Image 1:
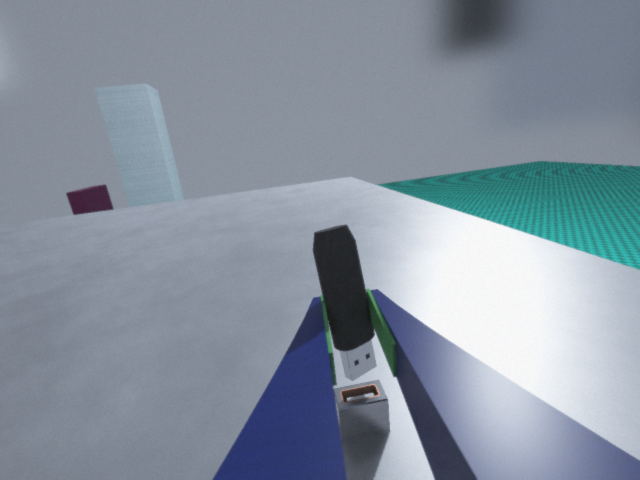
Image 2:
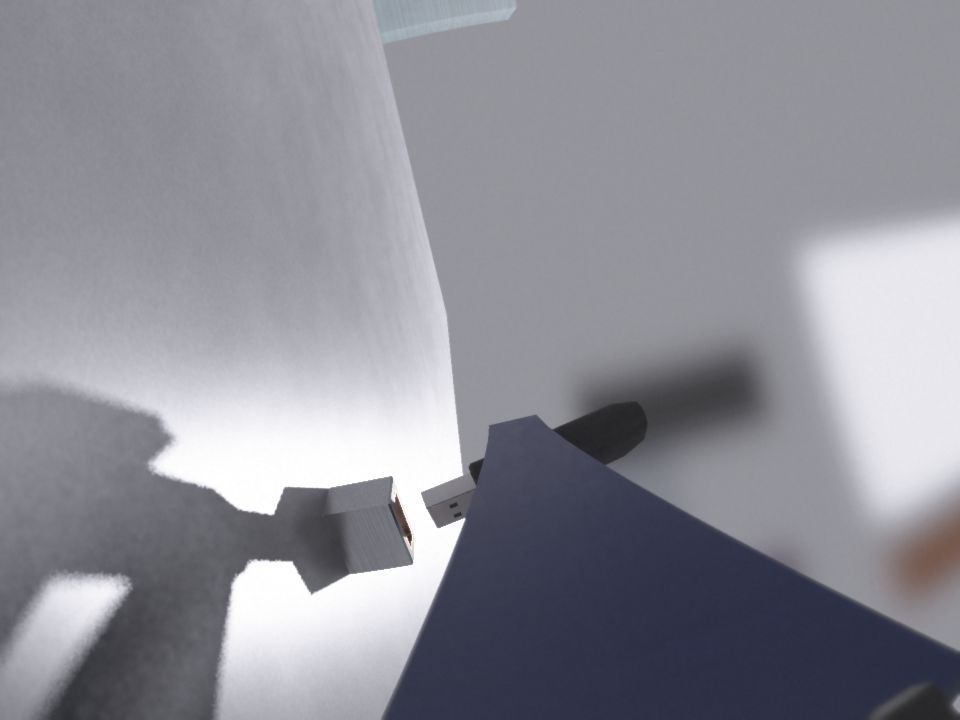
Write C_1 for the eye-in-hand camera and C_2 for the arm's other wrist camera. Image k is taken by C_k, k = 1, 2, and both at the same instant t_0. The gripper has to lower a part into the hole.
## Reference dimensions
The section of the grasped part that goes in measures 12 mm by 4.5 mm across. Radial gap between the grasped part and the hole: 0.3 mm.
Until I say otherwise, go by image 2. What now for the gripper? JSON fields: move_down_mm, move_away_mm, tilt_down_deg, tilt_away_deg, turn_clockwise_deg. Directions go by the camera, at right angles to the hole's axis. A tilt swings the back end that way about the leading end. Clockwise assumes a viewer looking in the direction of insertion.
{"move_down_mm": 1.0, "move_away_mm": -4.8, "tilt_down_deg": 10, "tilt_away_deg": -6, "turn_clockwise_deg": 26}
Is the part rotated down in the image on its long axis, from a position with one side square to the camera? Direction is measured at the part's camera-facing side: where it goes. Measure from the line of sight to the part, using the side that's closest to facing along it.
No
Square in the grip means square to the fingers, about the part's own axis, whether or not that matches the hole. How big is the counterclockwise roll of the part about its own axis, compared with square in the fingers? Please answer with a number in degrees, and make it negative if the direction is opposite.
30
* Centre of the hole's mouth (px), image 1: [359, 393]
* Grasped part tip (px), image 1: [361, 371]
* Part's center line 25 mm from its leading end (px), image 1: [347, 307]
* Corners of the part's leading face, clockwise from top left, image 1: [344, 377], [369, 362], [377, 366], [352, 381]
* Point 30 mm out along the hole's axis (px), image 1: [353, 319]
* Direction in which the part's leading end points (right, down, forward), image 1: [0.21, 0.97, 0.12]
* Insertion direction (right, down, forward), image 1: [0.11, 0.95, 0.30]
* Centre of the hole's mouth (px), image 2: [403, 520]
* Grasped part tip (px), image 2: [428, 511]
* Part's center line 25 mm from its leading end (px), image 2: [530, 469]
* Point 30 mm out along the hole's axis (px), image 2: [539, 491]
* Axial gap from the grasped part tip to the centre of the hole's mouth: 0.5 cm
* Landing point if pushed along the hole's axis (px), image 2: [406, 515]
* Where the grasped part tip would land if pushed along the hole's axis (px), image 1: [362, 383]
